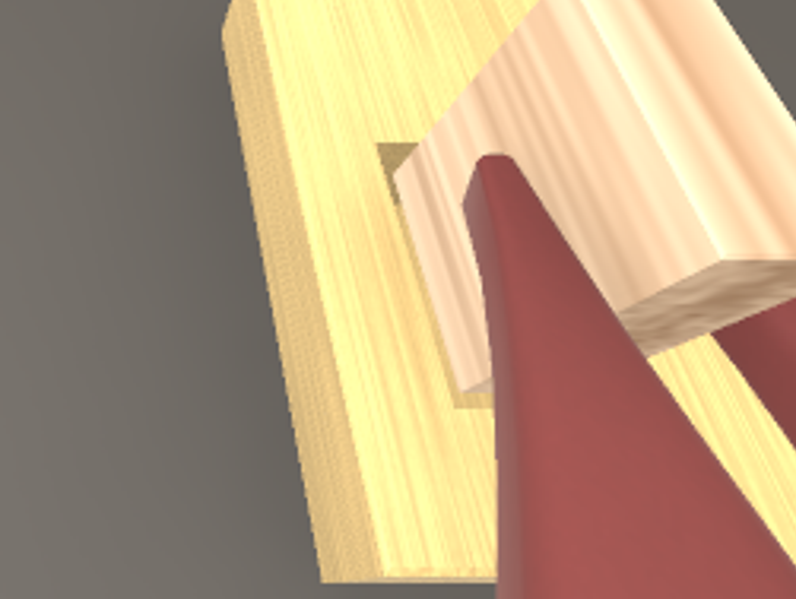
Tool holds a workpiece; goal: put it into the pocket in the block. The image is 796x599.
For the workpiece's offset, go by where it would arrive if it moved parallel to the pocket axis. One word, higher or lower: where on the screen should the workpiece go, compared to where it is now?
higher
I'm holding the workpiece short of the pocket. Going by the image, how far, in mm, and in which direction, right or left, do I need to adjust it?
2.9 mm, right
